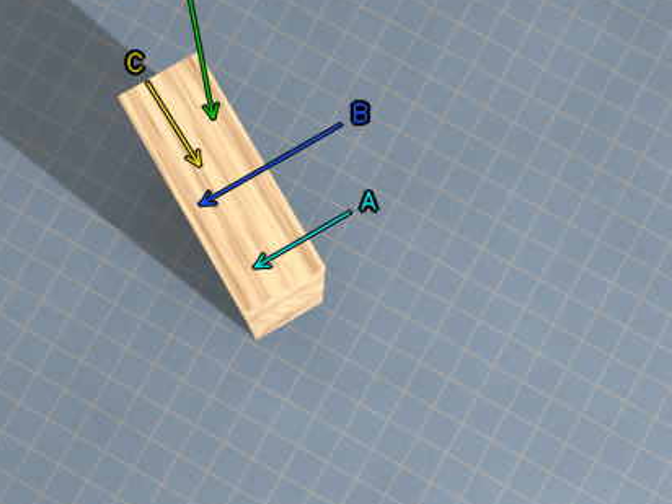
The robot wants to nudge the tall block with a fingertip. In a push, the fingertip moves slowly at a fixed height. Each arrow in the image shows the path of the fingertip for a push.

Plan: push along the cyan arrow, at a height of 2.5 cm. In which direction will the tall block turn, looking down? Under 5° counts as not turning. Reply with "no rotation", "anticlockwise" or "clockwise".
clockwise
